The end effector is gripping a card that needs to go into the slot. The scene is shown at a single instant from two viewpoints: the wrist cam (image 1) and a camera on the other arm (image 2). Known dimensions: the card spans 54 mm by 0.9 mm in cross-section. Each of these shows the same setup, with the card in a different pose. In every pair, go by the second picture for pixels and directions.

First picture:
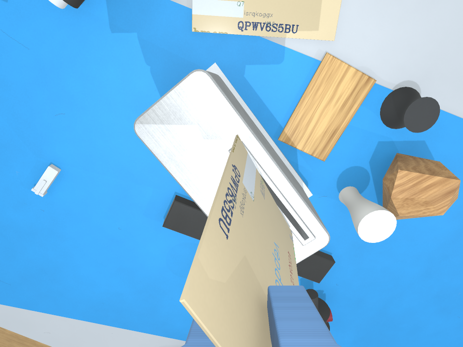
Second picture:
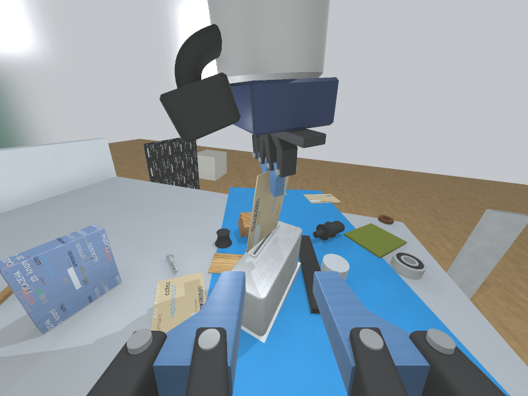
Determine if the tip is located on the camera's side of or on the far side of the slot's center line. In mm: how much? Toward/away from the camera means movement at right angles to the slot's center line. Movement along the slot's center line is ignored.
6.9 mm to the camera's side

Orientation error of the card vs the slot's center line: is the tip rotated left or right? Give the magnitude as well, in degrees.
8 deg left

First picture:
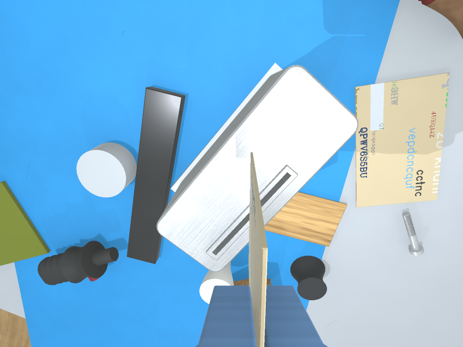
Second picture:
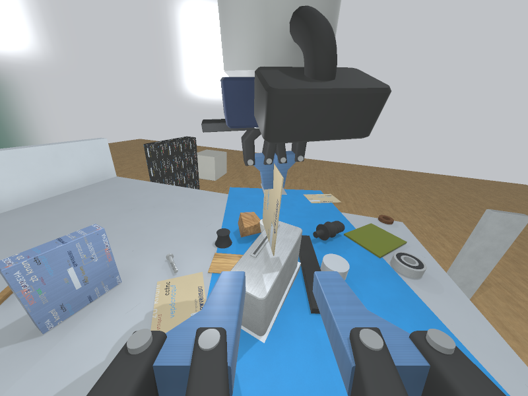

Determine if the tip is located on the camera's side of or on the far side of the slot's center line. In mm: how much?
5.5 mm to the camera's side

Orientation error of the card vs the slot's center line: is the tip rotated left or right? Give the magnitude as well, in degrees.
2 deg left

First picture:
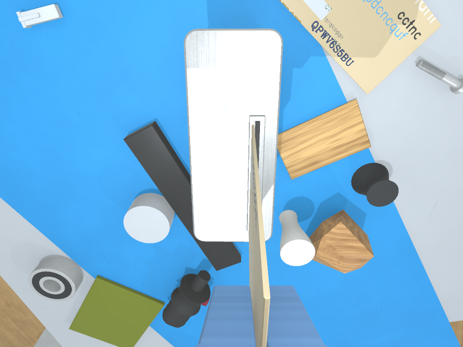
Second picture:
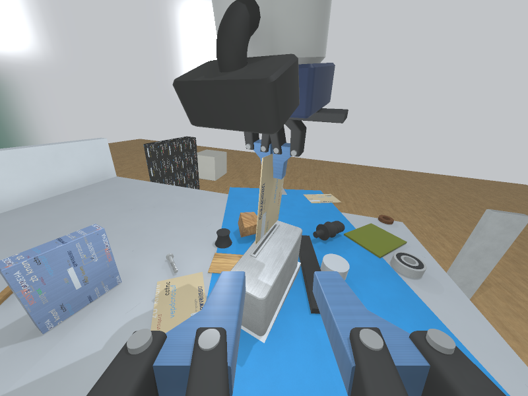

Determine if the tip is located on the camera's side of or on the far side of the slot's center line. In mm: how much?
3.3 mm to the camera's side

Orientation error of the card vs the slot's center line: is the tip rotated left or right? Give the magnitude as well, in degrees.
4 deg left
